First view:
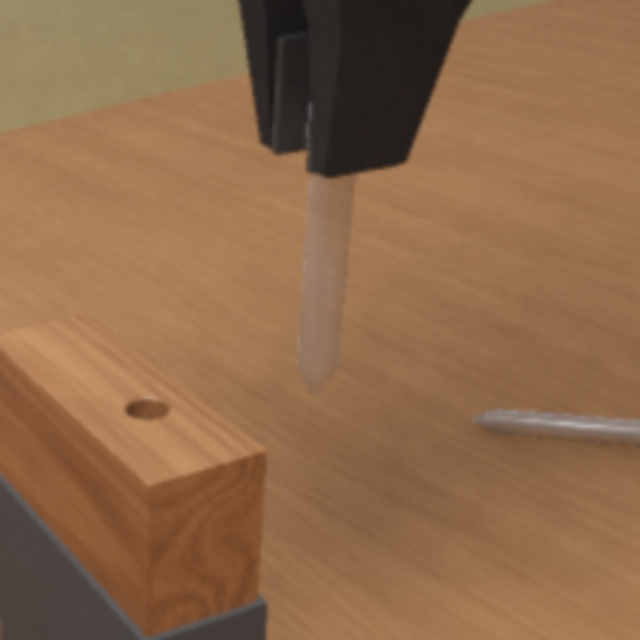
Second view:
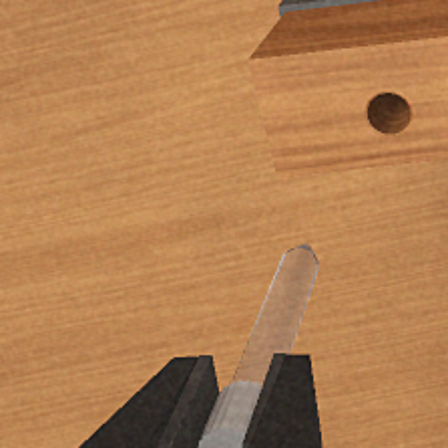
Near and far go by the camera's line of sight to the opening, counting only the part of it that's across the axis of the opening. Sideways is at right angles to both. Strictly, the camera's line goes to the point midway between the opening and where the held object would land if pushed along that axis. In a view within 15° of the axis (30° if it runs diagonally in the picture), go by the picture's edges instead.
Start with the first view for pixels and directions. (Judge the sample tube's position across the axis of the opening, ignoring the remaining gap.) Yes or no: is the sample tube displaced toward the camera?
Yes

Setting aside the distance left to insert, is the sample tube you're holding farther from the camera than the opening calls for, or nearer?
Nearer

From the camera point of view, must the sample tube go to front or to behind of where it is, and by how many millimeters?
To behind, 3.8 mm

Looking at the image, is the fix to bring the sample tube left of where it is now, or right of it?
The fix is to bring it left.
